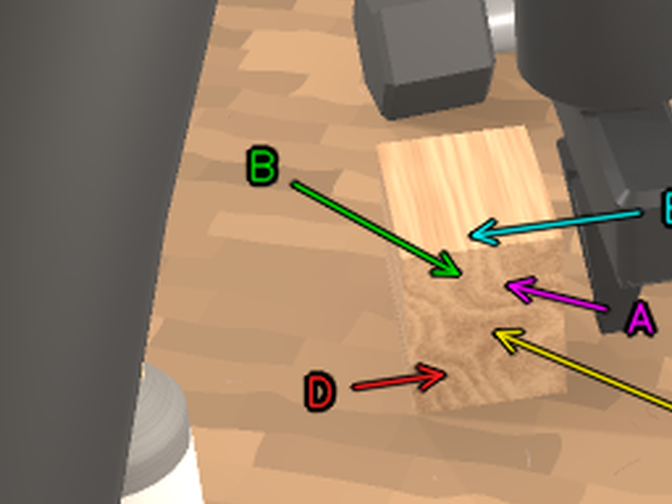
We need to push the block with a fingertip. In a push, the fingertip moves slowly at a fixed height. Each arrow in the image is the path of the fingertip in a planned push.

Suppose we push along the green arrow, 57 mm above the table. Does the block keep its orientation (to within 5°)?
No
